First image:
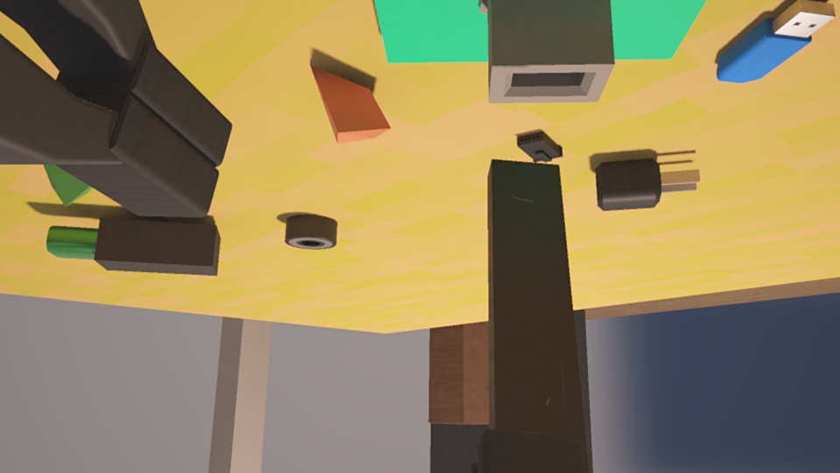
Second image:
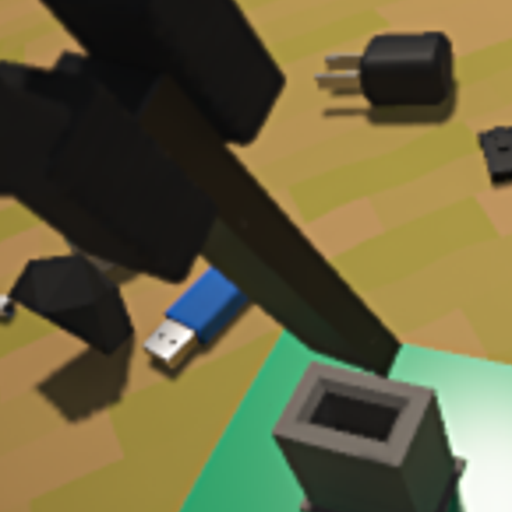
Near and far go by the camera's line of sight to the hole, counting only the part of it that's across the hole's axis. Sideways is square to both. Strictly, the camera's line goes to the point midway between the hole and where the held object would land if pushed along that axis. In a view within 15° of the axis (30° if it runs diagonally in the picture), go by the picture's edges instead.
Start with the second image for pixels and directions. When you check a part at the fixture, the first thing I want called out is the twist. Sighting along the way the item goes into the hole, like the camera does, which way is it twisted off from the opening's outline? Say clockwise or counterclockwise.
clockwise
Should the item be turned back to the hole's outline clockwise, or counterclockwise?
counterclockwise
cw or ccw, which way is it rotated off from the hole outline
cw
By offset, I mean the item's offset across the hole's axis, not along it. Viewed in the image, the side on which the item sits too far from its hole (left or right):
Right
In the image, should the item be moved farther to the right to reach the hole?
No
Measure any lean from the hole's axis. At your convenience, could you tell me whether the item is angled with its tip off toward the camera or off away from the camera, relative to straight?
Away
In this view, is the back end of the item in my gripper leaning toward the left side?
Yes
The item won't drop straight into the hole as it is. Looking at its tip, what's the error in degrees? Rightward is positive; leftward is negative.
+13°
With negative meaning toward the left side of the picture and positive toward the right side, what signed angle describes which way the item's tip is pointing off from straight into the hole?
+13°
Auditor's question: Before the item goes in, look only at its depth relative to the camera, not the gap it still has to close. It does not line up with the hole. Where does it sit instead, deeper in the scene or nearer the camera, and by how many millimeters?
Nearer the camera, 5 mm
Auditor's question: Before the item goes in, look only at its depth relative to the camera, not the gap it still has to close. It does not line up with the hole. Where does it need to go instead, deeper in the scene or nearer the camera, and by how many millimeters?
Deeper in the scene, 5 mm
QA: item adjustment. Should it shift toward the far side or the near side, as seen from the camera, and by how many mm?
Far side, 5 mm
